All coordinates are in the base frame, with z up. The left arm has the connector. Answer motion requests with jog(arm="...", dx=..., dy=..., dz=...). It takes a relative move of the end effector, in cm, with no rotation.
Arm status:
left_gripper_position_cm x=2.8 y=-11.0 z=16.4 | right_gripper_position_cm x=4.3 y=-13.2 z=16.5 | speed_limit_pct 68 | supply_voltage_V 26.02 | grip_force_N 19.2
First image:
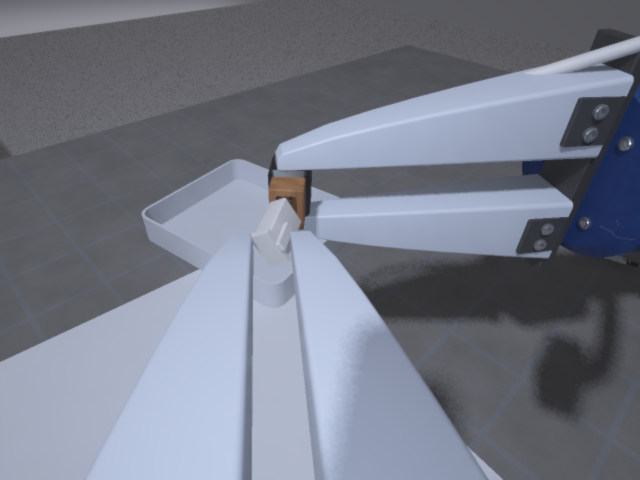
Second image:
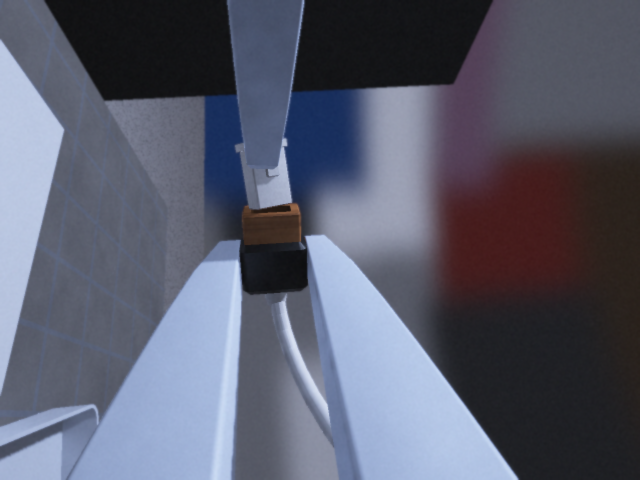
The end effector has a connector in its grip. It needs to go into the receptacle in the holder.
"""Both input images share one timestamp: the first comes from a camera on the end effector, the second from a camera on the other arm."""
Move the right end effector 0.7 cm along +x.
jog(arm="right", dx=0.7, dy=0.0, dz=0.0)
